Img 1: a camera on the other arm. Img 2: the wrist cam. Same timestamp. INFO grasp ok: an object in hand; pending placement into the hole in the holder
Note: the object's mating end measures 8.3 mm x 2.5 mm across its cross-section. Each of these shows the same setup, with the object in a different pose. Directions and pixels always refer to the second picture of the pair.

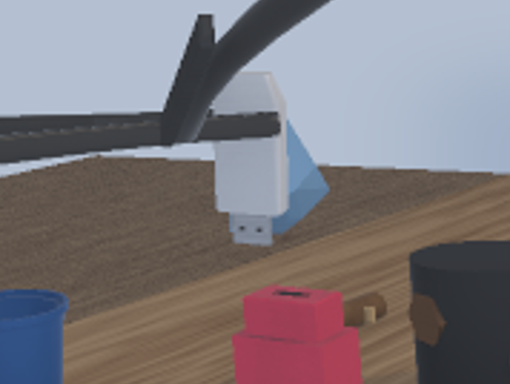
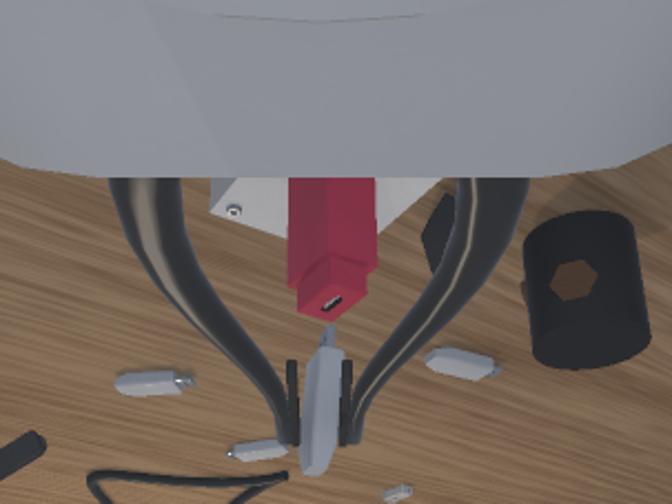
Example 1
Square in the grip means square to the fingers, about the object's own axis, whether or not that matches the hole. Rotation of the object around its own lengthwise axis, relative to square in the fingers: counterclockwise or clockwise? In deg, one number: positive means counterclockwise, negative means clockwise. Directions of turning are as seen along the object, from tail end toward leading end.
-16
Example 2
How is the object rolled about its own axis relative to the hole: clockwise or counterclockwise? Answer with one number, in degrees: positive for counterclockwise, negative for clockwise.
15
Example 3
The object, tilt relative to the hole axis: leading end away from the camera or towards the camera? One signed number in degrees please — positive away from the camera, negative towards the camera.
-3
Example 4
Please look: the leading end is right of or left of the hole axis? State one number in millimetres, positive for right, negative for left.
-0.9
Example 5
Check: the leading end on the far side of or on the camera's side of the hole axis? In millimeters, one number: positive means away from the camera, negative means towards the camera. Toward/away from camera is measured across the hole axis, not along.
-7.0
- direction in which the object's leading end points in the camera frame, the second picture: [0.09, -0.94, 0.32]

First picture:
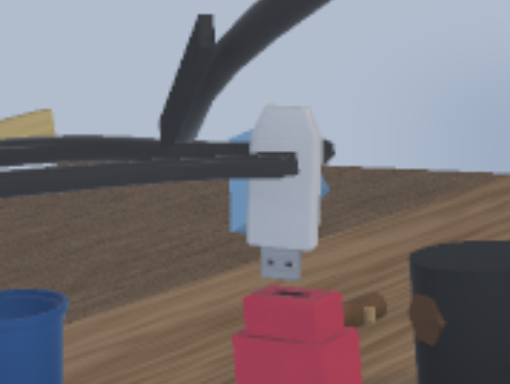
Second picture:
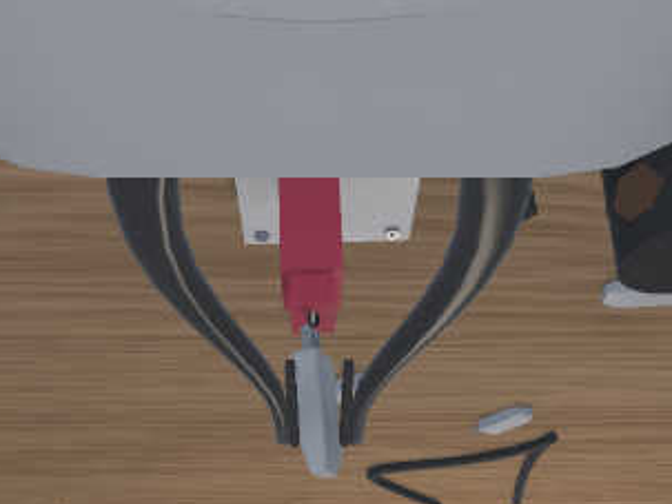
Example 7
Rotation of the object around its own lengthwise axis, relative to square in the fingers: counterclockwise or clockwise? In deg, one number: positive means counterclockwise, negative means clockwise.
20
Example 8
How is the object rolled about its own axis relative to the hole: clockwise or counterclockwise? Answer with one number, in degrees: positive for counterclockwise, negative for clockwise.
20
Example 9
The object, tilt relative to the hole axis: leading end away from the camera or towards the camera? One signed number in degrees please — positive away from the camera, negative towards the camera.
-6
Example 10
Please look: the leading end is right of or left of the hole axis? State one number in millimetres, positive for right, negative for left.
-0.9
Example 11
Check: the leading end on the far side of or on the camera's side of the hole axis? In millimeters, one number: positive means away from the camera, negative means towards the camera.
-1.8
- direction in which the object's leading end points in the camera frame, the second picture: [-0.10, -0.97, 0.23]

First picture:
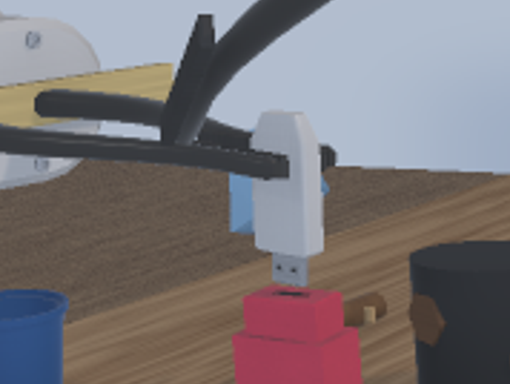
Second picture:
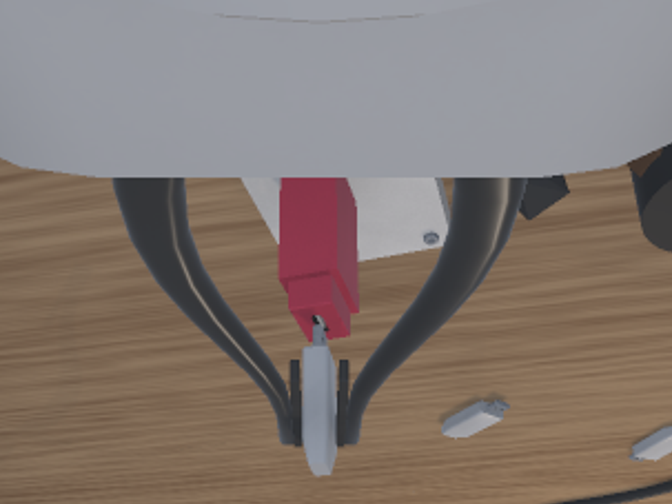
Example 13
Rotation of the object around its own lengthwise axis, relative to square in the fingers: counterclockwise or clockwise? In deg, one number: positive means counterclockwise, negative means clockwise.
10
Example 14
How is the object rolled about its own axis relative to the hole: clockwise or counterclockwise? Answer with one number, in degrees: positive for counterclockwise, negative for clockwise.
-7
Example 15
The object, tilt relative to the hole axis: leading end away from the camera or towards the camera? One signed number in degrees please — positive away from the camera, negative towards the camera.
-3
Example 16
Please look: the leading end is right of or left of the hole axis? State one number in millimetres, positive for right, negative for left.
-0.1
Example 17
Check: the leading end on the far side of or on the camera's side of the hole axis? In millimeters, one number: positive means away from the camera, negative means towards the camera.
0.0
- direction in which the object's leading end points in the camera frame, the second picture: [0.00, -0.93, 0.37]

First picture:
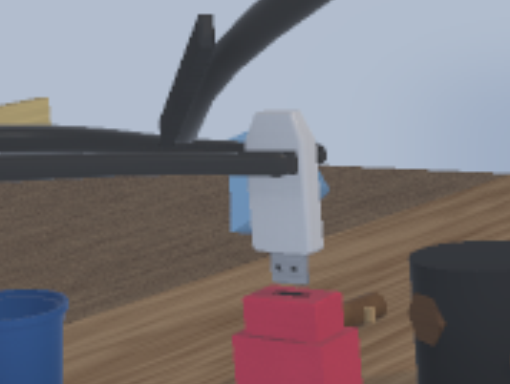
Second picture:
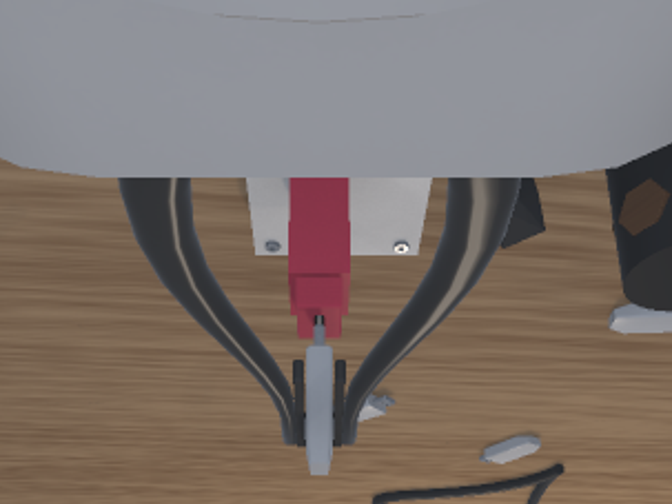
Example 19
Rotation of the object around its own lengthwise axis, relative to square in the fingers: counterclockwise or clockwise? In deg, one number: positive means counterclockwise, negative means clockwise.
0
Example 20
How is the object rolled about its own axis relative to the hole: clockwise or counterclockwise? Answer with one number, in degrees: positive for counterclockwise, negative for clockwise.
0
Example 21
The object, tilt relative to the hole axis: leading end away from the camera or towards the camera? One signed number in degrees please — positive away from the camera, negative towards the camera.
0
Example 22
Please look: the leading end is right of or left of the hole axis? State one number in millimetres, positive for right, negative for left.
0.0
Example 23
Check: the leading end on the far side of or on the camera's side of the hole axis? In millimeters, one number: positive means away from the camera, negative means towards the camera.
0.0
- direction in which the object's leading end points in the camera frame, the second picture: [0.00, -0.93, 0.37]
